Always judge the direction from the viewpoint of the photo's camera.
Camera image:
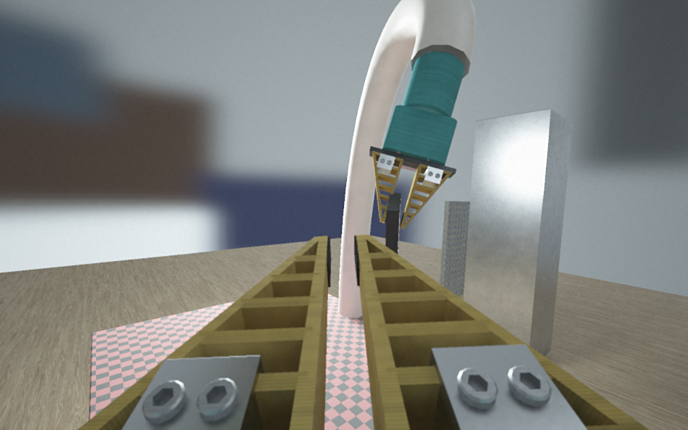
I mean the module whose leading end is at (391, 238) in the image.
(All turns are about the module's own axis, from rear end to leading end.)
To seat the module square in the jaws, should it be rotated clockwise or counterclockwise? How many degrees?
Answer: 14.4° clockwise
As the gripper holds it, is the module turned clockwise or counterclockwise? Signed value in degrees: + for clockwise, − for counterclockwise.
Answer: -14.4
